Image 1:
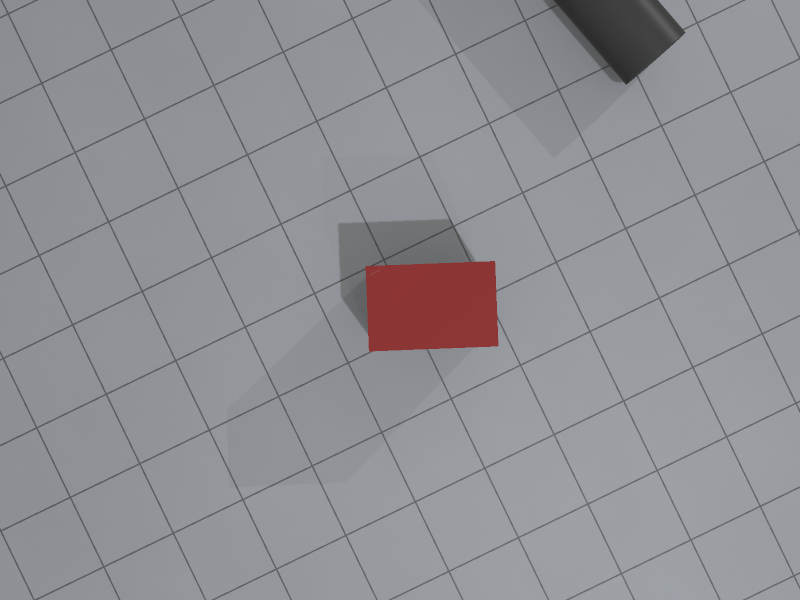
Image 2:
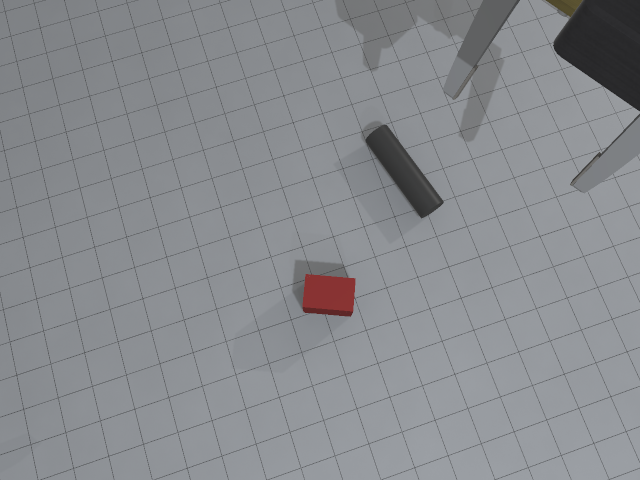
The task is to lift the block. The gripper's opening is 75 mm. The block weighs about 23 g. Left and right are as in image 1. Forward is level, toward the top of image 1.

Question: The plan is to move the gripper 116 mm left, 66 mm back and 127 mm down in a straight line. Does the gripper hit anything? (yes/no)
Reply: yes
